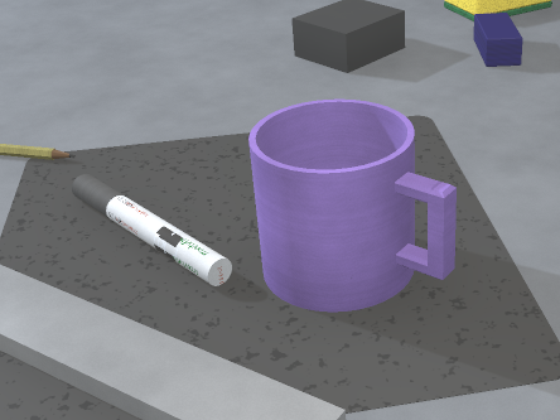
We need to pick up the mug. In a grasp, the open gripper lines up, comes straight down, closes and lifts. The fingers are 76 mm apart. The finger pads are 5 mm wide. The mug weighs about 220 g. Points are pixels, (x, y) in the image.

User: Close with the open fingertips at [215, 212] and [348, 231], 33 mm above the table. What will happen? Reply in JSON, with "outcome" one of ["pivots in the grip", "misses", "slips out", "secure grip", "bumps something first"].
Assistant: {"outcome": "secure grip"}
